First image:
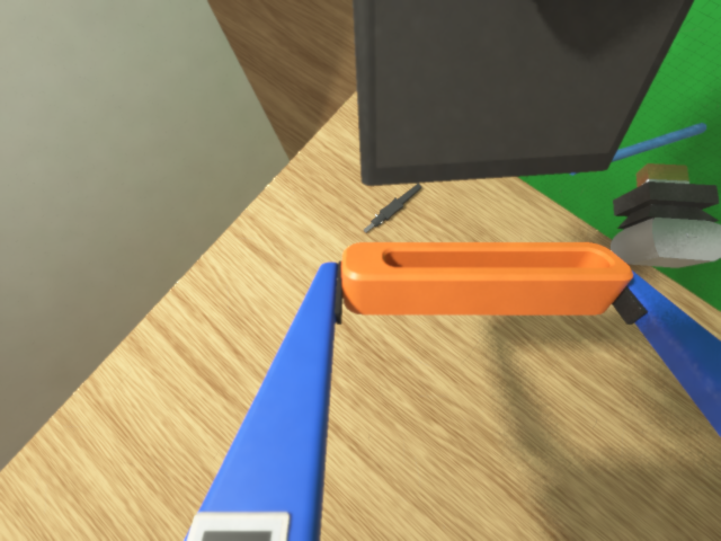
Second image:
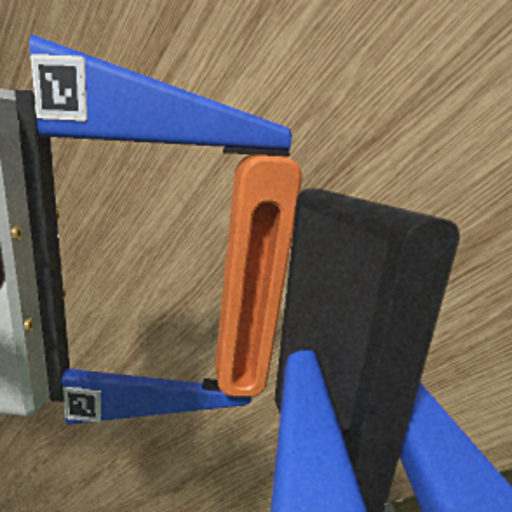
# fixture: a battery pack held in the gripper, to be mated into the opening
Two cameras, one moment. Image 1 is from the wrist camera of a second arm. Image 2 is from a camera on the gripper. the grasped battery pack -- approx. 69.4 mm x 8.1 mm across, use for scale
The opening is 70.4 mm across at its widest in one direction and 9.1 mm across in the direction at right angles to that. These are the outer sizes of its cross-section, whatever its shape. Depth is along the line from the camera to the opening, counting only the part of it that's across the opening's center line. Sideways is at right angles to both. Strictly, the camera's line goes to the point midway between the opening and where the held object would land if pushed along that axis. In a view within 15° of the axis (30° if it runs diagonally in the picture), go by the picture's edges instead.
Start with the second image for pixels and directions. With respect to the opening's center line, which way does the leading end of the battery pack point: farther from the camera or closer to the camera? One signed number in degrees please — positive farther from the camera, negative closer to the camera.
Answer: +3
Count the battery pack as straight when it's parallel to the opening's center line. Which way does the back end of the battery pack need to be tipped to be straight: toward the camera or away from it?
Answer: The back end needs to be tipped away from the camera.
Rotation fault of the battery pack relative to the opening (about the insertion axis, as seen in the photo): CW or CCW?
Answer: CCW
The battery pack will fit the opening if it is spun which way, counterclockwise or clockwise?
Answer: clockwise
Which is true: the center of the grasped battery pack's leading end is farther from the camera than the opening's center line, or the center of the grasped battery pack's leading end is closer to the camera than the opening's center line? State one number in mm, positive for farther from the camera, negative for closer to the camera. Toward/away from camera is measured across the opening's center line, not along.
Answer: -2
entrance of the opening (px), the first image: (496, 257)
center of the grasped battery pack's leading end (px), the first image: (482, 173)
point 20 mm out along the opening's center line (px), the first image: (518, 197)
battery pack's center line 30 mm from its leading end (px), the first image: (514, 36)
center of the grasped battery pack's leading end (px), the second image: (297, 310)
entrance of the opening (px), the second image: (254, 306)
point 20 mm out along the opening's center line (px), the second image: (265, 328)
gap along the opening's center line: 24 mm
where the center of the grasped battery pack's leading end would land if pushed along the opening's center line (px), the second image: (279, 285)
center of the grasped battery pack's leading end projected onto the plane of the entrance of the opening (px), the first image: (463, 243)
